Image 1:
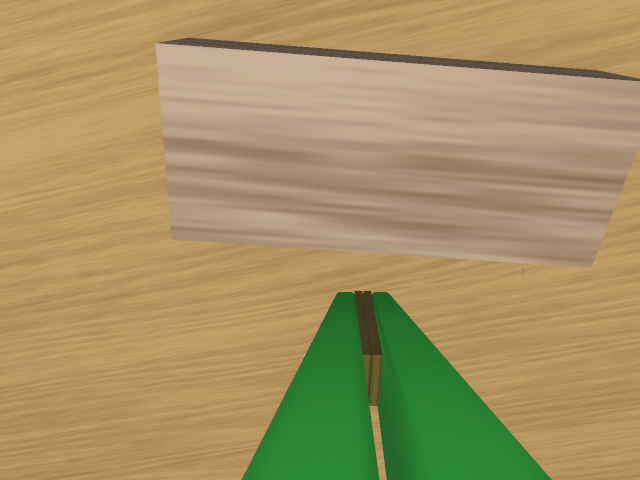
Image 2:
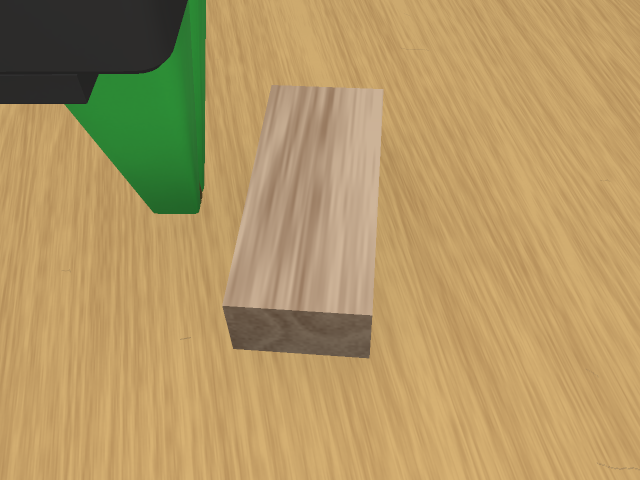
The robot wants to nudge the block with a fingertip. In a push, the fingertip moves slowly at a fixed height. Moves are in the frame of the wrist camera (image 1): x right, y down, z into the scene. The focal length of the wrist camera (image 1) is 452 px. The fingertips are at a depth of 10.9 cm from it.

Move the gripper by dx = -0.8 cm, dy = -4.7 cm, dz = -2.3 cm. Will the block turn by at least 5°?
Yes

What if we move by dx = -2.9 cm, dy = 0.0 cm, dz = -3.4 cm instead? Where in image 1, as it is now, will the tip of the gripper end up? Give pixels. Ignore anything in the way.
[204, 346]

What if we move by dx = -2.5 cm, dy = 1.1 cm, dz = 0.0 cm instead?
[256, 357]
